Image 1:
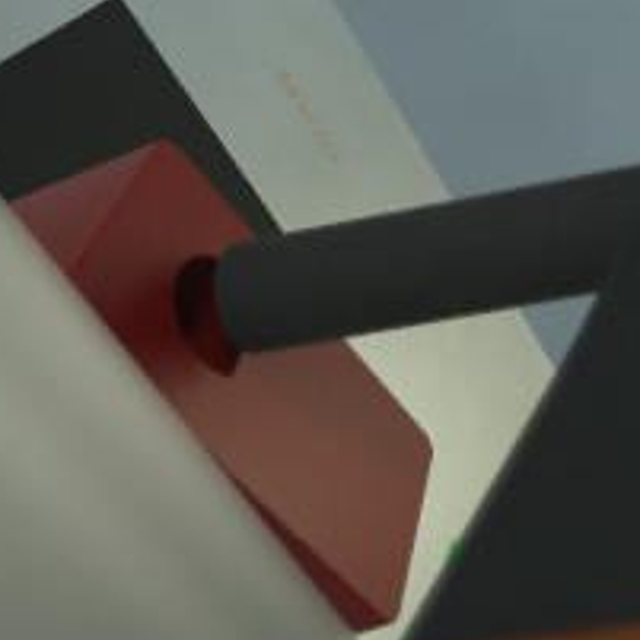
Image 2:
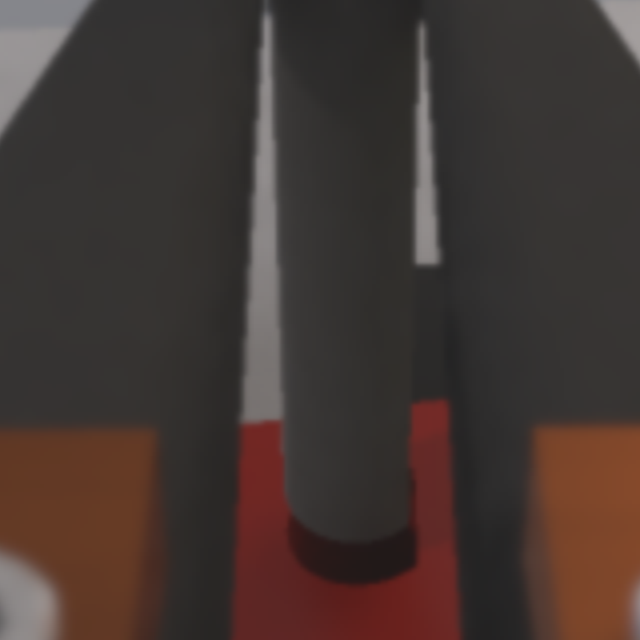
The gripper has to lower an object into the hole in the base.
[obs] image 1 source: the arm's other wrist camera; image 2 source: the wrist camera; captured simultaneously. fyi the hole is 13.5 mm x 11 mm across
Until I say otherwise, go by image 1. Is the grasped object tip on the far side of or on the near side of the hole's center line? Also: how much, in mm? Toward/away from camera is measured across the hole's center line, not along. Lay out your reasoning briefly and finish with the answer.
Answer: Image 1: tip at [251, 297], hole at [221, 315]
Image 2: tip at [355, 483], hole at [366, 520]
Let g be the gap along the axis, d the offset away from image 1's camera, and s the offset downward in image 1
s ≈ -0.7 mm
In image 1 it looks 3.2 mm out along the axis: 0.82 g + 0.57 d = 3.2
In image 2 it looks -0.3 mm across the axis (right is positive): 0.62 d + 0.79 s = -0.3
Solving: g = 3.6 mm, d = 0.4 mm
So: Far side, 0.4 mm
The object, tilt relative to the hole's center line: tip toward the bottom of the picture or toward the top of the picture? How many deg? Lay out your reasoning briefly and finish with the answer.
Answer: Tip at [251, 297]
30 mm back along its center line: [526, 246]
If it were straight, that would be at [510, 198]
The difference has a component of 50.0 px toward the bottom of the picture
At about 10.09 px/mm, that's 50.0 / 10.09 = 5.0 mm
Its back end leans asin(5.0 / 30) = 10° that way, so its tip points toward the top of the picture
So: Up, 10°
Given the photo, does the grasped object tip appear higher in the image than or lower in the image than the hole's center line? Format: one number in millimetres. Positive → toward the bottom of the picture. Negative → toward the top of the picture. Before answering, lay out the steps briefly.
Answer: Tip at [251, 297], hole at [221, 315]
Gap along the axis ≈ 3.7 mm
Pushed straight in, it lands at [220, 309]
Its miss has a component of 6.4 px toward the top of the picture
Scale that way ≈ 9.68 px/mm
Offset = 6.4 / 9.68 = 0.7 mm
So: -0.7
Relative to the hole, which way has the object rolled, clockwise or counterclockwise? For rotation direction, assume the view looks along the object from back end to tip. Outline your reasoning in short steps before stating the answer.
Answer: Across its tip, its midline runs from [236, 344] to [265, 253]
Matched to the hole, that would run from [229, 337] to [270, 261]
So it's rolled about 11° counterclockwise
So: Counterclockwise
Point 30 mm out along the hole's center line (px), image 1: [479, 217]
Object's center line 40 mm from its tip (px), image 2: [355, 95]
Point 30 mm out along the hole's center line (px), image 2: [309, 232]
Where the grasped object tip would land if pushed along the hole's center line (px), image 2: [361, 515]
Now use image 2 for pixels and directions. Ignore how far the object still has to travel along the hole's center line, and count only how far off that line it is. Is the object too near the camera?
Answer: No
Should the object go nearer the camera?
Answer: Yes
